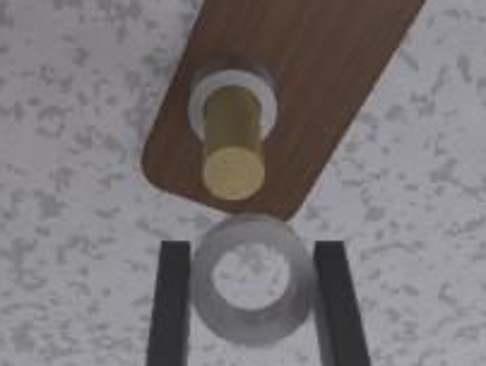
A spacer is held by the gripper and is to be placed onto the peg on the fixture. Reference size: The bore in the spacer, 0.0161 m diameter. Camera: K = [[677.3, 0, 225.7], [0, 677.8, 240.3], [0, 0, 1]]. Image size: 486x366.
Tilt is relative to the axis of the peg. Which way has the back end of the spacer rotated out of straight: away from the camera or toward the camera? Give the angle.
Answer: Toward the camera, 26.7°

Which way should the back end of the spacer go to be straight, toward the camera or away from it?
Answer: Away from the camera, by 26.7°.

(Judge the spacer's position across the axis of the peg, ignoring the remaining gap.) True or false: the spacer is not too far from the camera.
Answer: False

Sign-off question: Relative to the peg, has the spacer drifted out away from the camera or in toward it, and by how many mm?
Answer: Out away from the camera, 5 mm

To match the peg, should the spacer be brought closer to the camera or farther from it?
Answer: Closer

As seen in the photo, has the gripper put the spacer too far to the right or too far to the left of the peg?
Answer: It has put it too far to the right.
